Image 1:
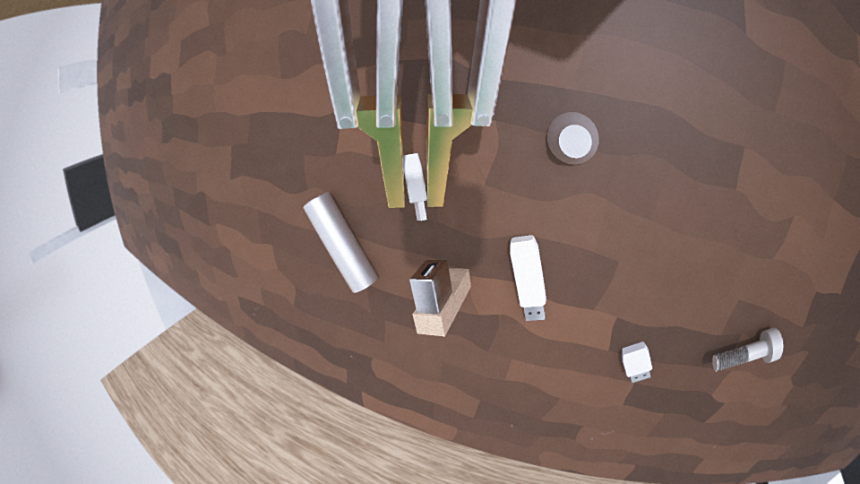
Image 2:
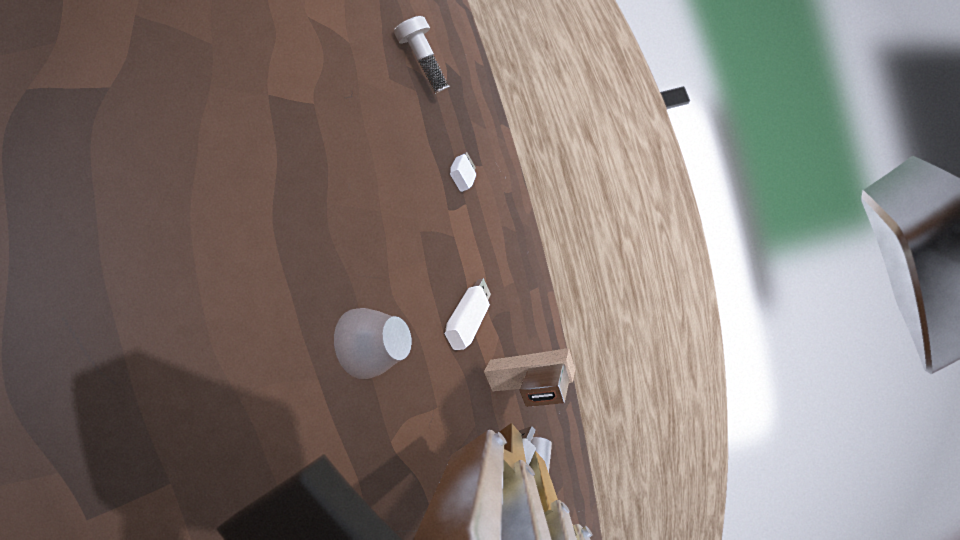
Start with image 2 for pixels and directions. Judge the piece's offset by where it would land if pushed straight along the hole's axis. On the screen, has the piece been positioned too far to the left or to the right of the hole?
It has been positioned too far to the left.

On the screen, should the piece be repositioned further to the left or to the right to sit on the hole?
It should be repositioned further to the right.

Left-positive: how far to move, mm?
-2.9 mm

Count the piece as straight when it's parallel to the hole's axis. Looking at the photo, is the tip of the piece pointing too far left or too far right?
It's pointing too far right.

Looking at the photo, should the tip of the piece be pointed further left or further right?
It should be pointed further left.

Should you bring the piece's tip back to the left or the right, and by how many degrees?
The left, 5°

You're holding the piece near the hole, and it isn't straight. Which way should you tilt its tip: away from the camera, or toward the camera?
away

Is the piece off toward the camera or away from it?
away

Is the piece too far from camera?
Yes

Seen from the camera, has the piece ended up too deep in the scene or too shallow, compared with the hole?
Too deep

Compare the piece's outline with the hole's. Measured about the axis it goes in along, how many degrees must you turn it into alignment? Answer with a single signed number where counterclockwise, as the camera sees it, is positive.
-24 degrees

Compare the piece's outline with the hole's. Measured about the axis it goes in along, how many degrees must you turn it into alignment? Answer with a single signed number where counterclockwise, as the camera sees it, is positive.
-24 degrees

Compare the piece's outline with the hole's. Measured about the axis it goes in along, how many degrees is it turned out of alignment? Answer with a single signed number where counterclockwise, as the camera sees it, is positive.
+24 degrees
